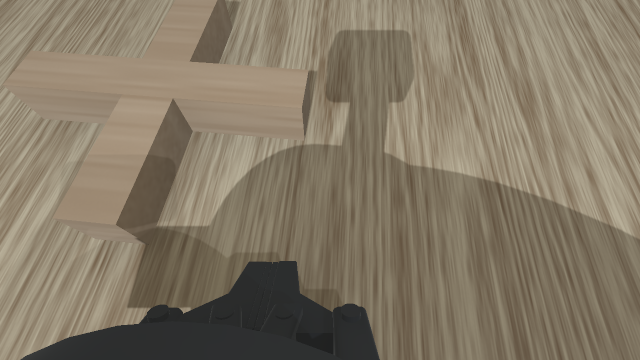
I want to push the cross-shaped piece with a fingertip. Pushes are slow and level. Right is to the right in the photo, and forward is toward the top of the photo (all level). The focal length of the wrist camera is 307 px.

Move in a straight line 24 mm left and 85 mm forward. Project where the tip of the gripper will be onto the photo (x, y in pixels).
[234, 80]

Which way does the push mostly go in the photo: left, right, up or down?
up

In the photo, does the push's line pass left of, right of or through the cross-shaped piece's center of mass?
Right of it

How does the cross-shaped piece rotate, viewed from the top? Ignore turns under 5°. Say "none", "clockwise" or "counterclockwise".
counterclockwise
